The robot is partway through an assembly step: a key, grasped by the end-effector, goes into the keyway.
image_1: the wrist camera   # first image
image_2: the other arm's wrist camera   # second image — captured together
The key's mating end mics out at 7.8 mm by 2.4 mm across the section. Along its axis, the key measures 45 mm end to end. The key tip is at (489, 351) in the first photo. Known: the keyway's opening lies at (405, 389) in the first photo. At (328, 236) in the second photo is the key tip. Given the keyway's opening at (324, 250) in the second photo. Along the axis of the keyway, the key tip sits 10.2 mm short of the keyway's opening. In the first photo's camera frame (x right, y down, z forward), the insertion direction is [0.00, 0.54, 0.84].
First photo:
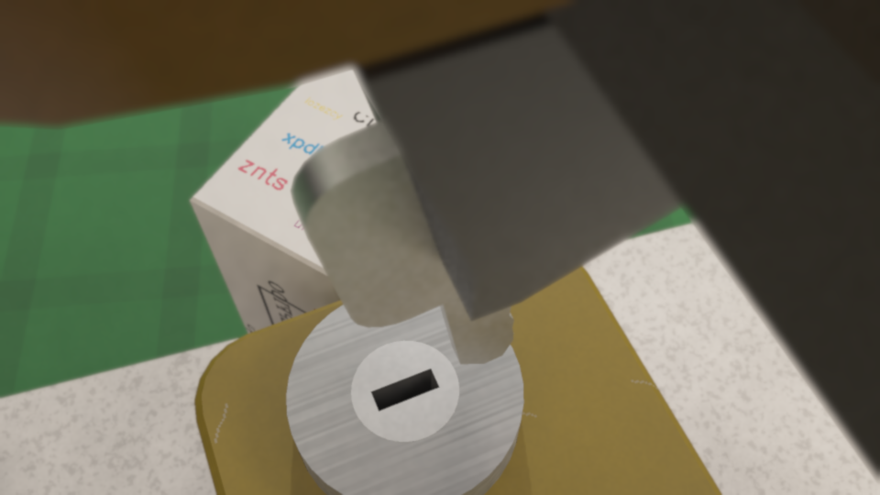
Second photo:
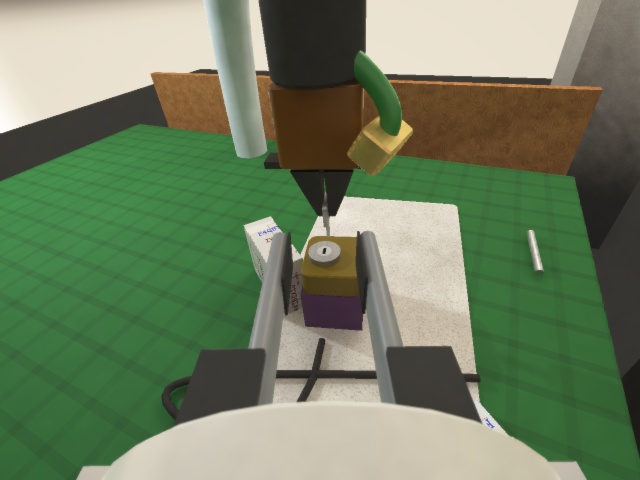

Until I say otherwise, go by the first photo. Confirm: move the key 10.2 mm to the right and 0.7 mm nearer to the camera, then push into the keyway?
No. That move goes the wrong way. Swing the key's rear end 7 degrees to the right and 4 degrees further from the camera, pivoting on its tip. Shift the key 10.2 mm to the left and 0.7 mm nearer to the camera. Then slide it straight in.
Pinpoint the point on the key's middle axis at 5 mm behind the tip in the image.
(485, 334)
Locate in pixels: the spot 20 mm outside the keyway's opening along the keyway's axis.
(398, 316)
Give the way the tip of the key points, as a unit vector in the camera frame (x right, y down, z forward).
[0.12, 0.48, 0.87]
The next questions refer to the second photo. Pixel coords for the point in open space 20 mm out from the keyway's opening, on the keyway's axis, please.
(323, 234)
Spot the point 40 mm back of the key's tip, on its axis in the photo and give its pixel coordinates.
(326, 203)
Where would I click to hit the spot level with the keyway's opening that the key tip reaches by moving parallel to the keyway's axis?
(329, 244)
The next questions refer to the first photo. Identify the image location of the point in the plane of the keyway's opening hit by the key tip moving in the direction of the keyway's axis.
(485, 385)
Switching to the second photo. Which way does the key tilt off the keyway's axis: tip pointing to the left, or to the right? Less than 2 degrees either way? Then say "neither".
neither
